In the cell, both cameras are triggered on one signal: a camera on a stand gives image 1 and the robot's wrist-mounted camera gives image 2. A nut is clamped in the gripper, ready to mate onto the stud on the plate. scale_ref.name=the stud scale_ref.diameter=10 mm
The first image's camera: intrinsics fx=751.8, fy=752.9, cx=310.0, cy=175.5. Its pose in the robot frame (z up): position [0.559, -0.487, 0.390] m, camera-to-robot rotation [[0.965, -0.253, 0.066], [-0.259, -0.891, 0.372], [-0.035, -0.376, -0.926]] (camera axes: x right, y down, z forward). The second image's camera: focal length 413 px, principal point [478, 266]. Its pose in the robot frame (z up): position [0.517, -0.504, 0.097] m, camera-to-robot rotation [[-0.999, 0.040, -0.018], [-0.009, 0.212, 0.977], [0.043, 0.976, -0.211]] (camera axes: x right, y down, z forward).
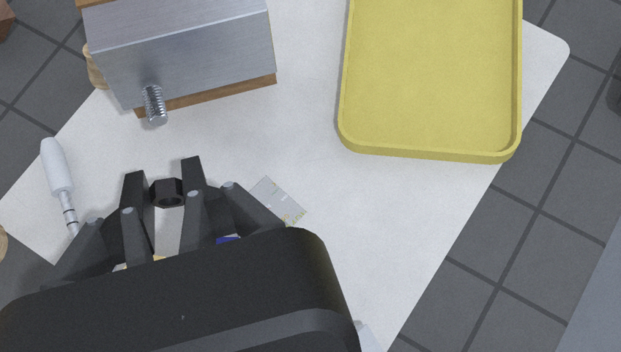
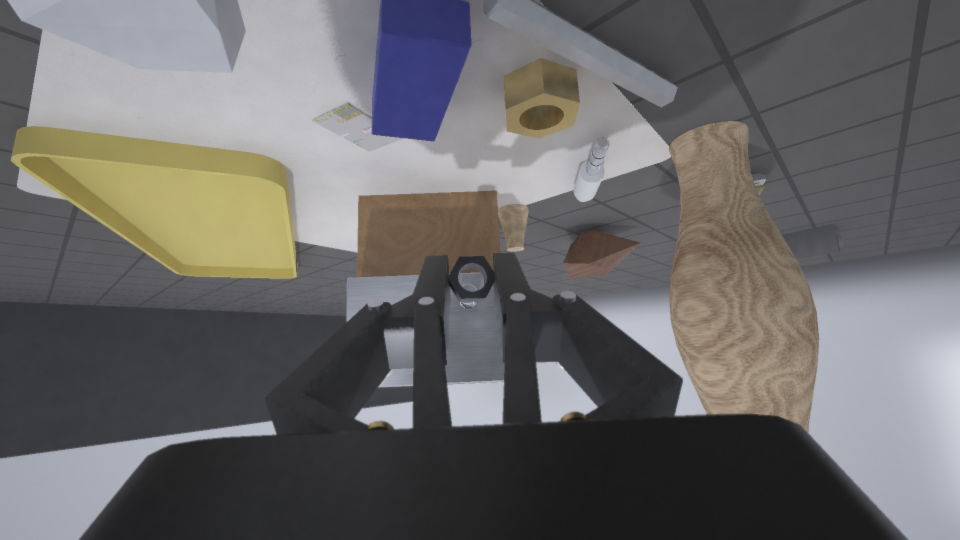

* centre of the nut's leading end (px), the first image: [168, 184]
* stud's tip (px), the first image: [158, 121]
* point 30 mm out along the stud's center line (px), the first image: [170, 177]
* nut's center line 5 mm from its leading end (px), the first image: [169, 194]
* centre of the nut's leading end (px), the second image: [470, 281]
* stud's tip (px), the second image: [467, 294]
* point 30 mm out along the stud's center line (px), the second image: [466, 283]
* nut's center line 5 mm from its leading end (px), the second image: [471, 279]
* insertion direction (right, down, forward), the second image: [-0.01, 0.21, 0.98]
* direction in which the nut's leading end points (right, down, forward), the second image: [-0.12, 0.23, 0.97]
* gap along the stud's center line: 33.0 mm
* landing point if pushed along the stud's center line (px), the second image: [471, 293]
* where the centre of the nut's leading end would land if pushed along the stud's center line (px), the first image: [155, 122]
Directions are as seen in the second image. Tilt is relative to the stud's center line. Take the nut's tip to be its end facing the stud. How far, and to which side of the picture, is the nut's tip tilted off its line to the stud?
6° to the left
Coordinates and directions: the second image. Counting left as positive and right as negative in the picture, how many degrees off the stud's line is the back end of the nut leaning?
-6°
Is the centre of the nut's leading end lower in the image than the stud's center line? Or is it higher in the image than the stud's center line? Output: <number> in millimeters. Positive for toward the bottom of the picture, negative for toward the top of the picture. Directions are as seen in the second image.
-0.1
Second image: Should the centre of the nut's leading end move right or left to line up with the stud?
left
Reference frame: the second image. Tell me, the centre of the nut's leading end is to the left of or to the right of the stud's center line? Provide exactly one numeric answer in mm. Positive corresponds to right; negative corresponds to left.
1.5
